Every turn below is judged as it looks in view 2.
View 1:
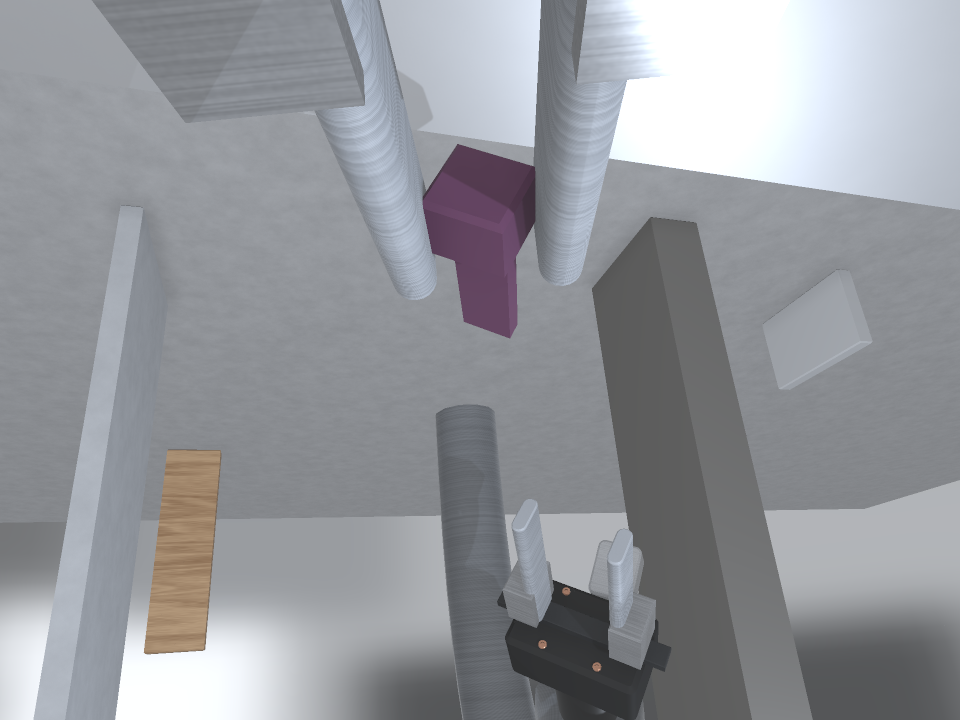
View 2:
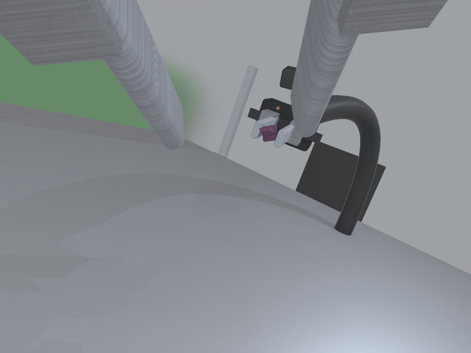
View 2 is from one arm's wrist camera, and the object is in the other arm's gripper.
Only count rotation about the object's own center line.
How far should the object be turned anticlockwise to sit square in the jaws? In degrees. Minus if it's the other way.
-29
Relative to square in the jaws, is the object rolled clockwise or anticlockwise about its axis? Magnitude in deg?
29° anticlockwise
